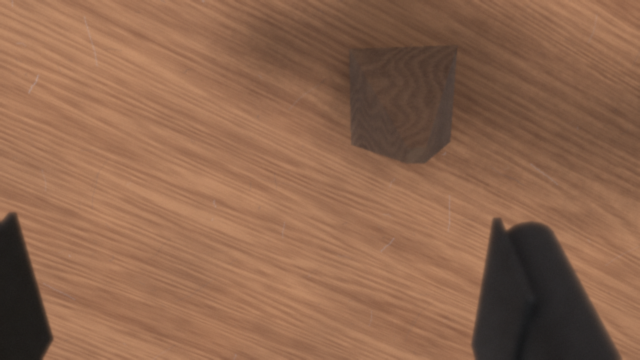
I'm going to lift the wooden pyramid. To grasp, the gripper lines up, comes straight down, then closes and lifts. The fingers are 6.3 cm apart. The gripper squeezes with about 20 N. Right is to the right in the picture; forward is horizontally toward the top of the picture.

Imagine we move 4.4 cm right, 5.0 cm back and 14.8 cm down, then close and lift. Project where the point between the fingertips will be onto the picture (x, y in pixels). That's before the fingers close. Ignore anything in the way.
(416, 138)

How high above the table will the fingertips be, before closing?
3.9 cm

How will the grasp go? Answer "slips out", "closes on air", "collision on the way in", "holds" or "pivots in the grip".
holds

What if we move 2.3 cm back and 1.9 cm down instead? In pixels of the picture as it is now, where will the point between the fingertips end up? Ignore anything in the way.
(274, 311)

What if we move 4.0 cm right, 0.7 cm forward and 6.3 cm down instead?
(464, 78)
